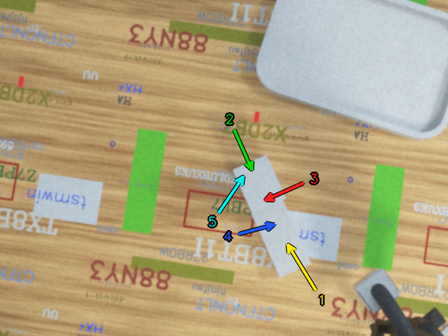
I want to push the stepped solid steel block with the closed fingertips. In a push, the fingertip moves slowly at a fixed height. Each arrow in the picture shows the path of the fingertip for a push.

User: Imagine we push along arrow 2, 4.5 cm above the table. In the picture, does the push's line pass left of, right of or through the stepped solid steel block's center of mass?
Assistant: Through it

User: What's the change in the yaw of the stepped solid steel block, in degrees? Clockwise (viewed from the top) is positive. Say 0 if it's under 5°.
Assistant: 0
